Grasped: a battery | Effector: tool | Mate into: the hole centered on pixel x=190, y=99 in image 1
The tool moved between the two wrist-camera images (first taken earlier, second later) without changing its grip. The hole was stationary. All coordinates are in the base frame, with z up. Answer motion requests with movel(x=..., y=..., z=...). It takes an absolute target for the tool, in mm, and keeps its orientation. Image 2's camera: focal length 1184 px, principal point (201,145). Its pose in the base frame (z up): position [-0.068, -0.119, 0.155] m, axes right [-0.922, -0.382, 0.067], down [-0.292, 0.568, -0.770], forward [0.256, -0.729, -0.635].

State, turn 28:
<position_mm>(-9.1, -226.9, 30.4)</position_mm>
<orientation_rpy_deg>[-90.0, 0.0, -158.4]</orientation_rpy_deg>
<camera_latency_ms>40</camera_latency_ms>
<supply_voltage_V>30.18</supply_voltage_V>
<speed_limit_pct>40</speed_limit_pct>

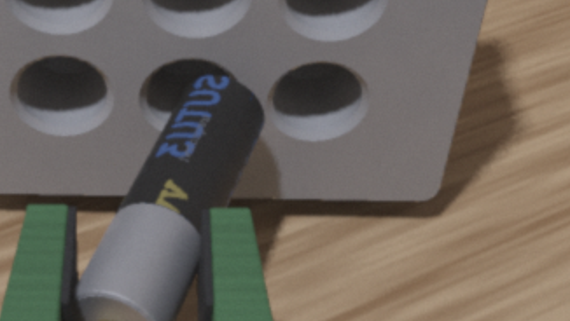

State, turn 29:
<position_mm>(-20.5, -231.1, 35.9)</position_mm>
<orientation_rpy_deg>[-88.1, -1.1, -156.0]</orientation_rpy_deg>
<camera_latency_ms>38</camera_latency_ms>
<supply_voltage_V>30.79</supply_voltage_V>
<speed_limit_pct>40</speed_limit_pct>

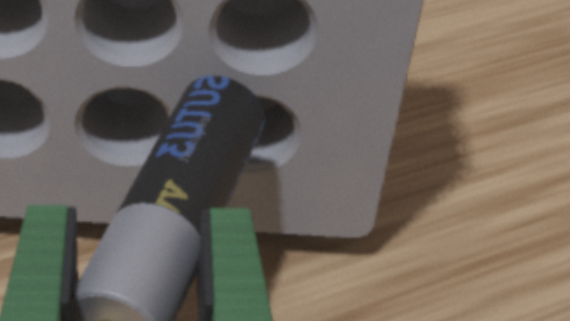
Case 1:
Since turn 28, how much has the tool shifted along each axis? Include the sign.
(-11.4, -4.2, 5.5)

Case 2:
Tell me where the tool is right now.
(-20.5, -231.1, 35.9)
